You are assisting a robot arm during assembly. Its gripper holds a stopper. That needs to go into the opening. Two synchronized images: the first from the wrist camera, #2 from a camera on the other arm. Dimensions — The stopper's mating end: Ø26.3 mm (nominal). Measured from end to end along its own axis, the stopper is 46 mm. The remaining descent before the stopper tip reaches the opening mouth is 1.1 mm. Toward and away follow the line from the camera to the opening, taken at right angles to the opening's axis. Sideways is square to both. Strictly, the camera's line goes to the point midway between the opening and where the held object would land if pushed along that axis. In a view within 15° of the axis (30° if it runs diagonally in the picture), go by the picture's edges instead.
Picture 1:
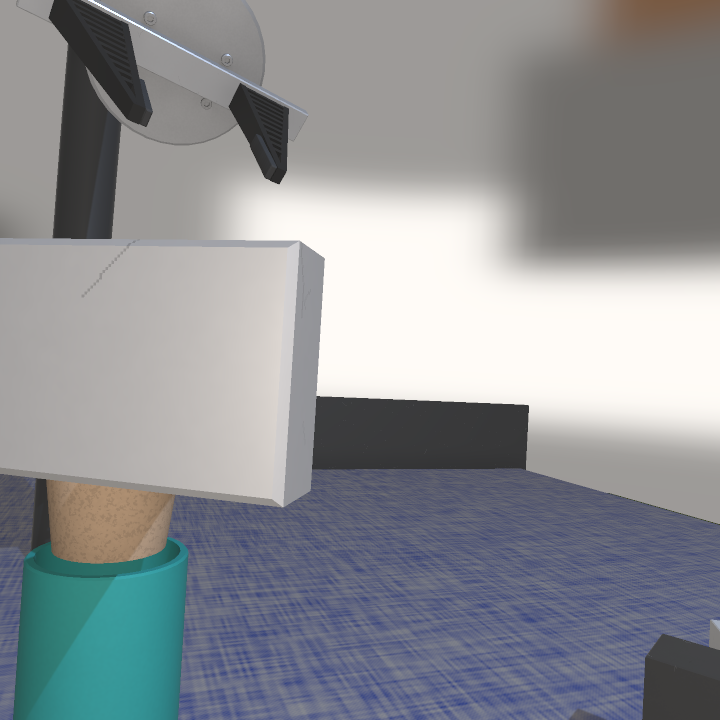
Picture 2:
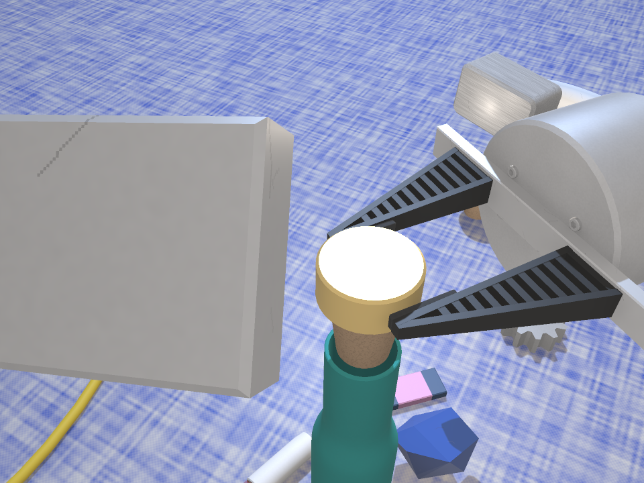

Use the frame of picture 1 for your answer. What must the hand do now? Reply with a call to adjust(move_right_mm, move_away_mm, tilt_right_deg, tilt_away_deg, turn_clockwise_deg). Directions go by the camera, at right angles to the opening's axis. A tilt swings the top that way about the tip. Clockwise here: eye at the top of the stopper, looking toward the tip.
adjust(0.0, 0.0, 0, 0, 0)
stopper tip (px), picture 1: (110, 546)
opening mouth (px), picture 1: (110, 551)
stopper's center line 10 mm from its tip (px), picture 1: (113, 494)
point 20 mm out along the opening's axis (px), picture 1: (116, 449)
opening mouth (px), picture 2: (362, 347)
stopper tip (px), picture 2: (363, 346)
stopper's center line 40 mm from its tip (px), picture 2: (369, 273)
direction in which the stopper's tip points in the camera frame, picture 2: [-0.01, 0.73, 0.68]
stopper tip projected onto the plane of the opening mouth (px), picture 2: (362, 347)
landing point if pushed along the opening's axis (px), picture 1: (110, 551)
